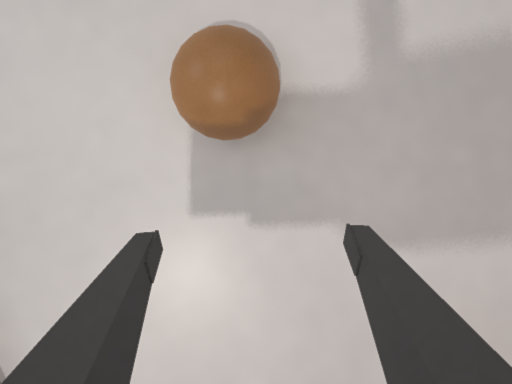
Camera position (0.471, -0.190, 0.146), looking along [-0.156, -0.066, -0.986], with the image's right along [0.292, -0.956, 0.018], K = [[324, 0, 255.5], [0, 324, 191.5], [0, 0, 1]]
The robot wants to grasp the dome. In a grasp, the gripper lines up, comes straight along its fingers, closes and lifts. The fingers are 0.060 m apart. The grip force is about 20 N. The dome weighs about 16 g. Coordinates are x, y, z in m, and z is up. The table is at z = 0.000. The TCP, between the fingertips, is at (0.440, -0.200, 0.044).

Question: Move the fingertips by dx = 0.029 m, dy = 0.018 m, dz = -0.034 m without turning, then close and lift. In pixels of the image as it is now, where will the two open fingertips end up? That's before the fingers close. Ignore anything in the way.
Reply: (159, 136) and (304, 132)

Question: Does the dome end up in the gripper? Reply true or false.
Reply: false

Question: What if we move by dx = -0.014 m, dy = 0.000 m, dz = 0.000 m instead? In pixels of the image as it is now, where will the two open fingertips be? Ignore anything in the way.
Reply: (150, 278) and (330, 272)

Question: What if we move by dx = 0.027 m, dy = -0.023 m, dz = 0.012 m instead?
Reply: (253, 185) and (465, 179)

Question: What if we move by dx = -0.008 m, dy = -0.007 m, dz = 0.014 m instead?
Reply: (166, 285) and (373, 278)

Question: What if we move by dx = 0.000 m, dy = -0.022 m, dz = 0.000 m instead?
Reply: (225, 257) and (405, 251)

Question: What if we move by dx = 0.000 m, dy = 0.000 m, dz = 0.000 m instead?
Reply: (160, 240) and (344, 234)

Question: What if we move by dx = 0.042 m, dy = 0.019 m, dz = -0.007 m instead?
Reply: (141, 96) and (326, 91)
